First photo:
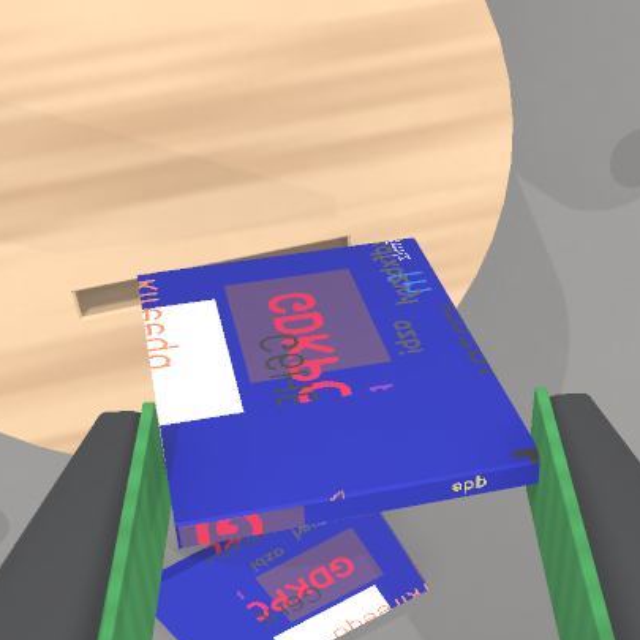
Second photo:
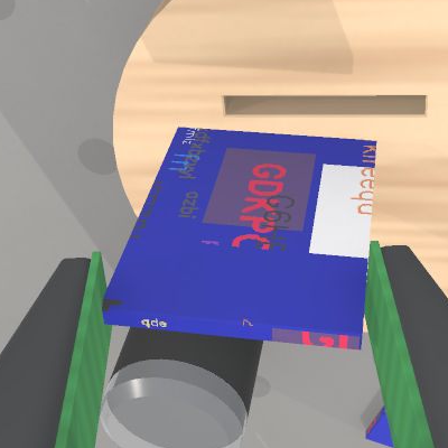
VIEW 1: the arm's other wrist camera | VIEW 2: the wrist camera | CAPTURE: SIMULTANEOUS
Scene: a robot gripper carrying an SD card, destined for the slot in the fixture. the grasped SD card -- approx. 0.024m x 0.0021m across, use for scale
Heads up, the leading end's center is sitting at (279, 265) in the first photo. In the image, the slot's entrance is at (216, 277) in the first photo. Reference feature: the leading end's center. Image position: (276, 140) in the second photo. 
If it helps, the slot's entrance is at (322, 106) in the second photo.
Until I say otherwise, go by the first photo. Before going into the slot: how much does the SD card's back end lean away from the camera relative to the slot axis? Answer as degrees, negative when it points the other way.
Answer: 0
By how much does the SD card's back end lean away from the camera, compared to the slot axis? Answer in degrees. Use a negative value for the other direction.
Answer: 0
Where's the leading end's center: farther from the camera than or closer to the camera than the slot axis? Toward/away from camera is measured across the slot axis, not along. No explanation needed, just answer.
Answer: closer
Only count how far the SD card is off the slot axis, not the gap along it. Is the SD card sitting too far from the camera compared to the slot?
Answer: No
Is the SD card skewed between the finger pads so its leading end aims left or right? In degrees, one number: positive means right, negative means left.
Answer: -11
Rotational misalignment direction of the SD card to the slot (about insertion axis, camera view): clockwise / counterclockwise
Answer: clockwise
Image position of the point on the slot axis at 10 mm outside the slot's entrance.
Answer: (232, 336)
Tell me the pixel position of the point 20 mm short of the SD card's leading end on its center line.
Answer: (327, 397)
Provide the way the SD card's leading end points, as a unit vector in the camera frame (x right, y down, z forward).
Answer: [-0.25, -0.56, 0.79]
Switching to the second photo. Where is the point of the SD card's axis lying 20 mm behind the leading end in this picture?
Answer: (249, 245)
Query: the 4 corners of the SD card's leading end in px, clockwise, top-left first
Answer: (178, 125), (376, 139), (375, 154), (179, 140)
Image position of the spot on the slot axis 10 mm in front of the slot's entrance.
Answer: (314, 151)
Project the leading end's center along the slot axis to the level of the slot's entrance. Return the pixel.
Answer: (280, 122)
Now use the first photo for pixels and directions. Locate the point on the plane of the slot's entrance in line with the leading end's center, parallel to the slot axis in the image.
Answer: (271, 243)
